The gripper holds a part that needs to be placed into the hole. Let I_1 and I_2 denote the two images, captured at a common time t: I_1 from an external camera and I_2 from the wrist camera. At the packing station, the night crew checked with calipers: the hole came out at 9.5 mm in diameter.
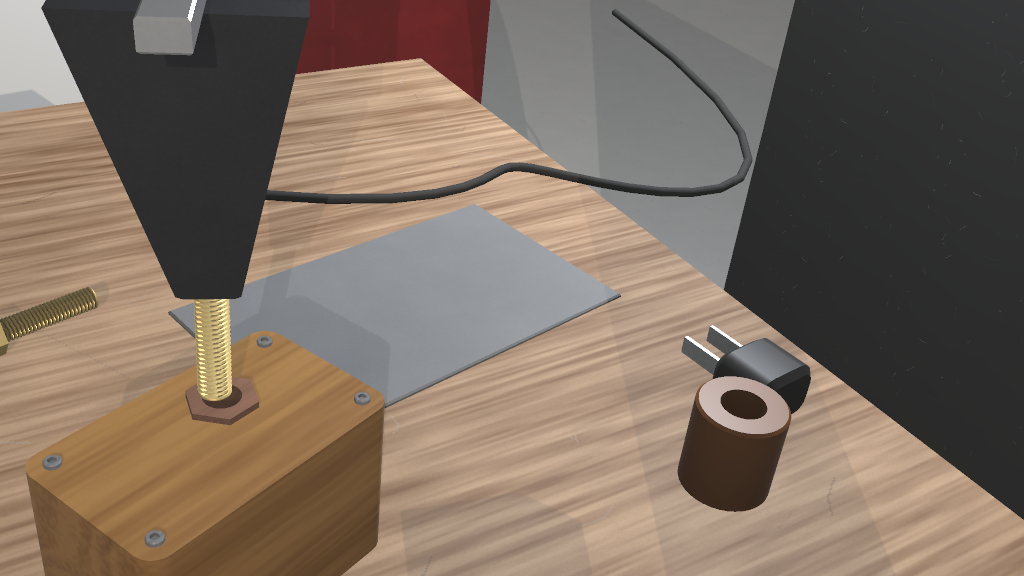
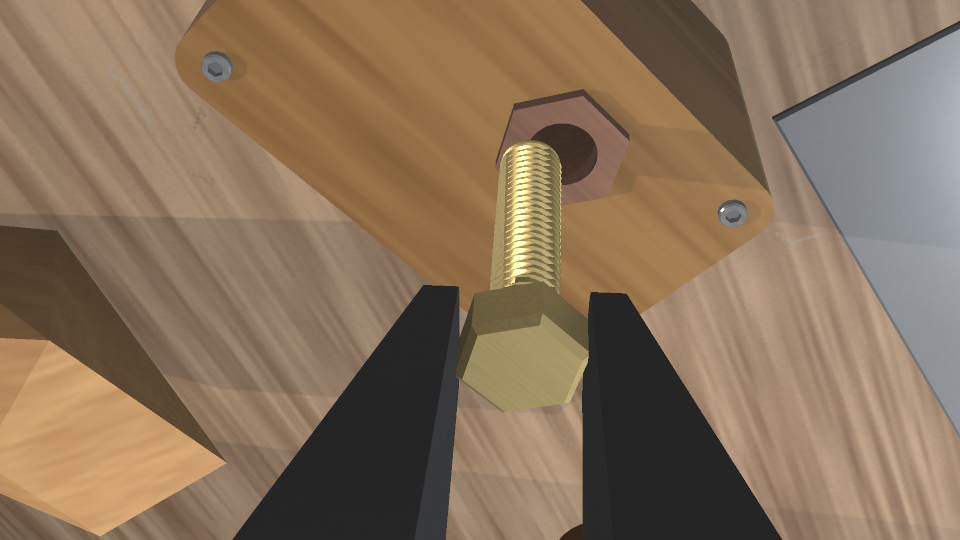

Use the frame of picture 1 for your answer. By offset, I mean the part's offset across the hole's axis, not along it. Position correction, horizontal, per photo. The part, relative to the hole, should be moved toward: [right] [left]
Right
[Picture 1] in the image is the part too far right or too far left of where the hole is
too far left
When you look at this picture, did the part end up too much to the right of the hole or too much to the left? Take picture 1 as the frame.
left
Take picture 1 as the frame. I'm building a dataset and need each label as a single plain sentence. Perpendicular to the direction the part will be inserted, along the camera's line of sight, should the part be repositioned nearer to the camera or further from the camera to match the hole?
It should be repositioned further from the camera.
